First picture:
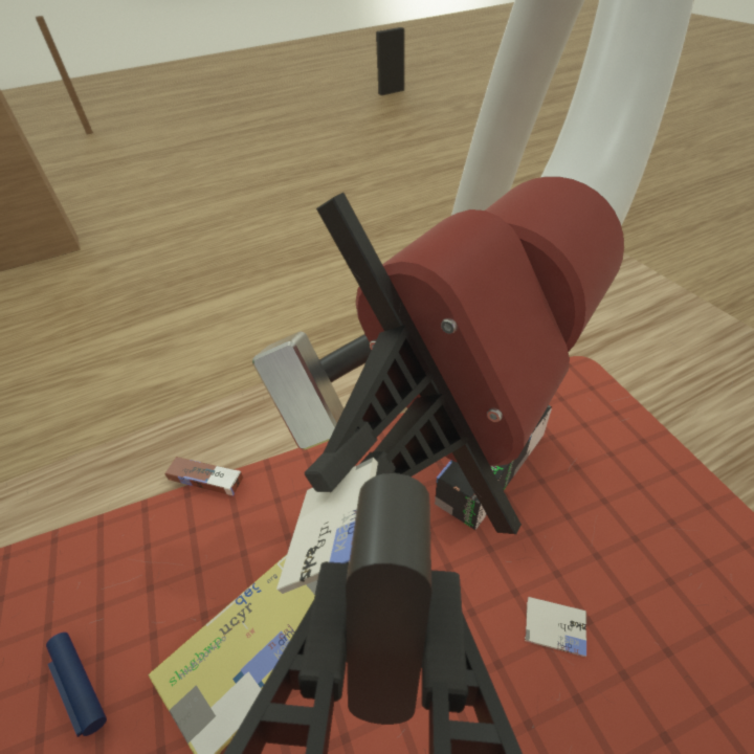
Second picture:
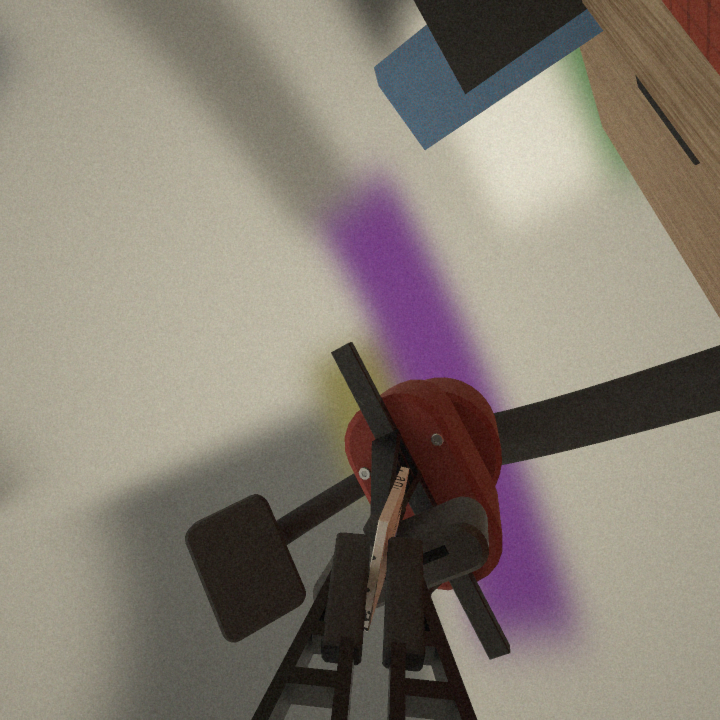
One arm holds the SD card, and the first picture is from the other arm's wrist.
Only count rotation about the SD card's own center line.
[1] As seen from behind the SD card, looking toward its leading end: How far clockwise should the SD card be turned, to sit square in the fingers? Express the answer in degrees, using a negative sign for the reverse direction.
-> -7

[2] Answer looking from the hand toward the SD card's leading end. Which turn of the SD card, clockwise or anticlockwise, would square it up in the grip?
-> Anticlockwise

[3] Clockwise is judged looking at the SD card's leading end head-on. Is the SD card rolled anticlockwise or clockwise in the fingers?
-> Anticlockwise

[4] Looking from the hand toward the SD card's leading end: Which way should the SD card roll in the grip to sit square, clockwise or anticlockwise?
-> Anticlockwise
